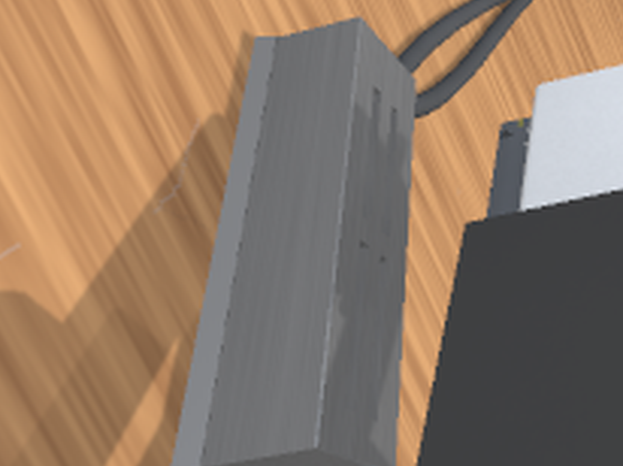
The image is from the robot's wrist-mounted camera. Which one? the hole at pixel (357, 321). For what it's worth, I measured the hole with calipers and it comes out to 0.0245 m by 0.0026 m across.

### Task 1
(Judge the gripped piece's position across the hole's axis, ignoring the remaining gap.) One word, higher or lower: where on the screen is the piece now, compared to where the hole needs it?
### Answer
higher
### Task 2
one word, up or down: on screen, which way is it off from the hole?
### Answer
up
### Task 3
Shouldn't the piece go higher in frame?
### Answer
No
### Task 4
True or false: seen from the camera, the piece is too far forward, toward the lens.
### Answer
False
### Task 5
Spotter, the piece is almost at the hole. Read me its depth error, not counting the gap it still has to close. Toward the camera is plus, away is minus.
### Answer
-21.4 mm
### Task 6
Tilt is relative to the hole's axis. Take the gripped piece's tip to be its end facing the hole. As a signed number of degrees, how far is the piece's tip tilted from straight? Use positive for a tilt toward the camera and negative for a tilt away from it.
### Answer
+2.4°
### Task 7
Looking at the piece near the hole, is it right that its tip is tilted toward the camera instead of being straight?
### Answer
Yes
